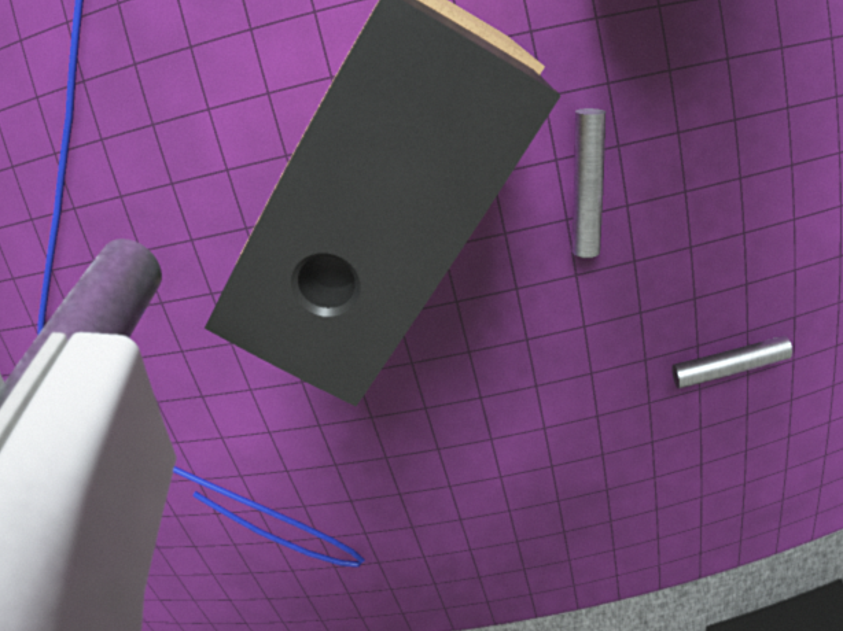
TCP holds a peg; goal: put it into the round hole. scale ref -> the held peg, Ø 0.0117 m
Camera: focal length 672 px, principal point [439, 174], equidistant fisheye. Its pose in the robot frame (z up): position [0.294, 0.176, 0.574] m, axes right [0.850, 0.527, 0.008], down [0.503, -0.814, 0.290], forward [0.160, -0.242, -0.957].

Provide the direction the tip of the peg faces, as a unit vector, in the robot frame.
[-0.07, 0.11, -0.99]
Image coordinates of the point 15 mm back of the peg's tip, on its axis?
[96, 320]
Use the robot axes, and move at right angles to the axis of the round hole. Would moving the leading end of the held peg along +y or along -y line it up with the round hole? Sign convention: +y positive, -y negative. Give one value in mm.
-1
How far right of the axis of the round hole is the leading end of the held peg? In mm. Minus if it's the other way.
-28
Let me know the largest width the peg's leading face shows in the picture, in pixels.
68 px
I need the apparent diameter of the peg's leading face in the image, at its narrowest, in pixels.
50 px
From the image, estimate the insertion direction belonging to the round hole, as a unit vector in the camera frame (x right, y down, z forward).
[-0.01, -0.29, 0.96]
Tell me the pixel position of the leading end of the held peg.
[130, 268]
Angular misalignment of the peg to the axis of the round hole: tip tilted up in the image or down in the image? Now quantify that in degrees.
Up, 8°
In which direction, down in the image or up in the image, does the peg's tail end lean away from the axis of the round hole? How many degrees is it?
Down, 8°
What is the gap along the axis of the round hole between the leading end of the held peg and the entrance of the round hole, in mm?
33 mm
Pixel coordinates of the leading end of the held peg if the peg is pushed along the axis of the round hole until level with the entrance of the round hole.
[192, 205]
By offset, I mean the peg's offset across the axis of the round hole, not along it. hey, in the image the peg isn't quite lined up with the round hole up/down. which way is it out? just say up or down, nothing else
up
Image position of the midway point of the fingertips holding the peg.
[43, 394]
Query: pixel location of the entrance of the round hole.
[325, 285]
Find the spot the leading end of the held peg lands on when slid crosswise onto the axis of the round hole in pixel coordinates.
[298, 368]
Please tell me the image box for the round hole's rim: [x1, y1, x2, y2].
[296, 258, 354, 311]
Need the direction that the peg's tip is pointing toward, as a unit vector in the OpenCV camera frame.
[-0.01, -0.41, 0.91]
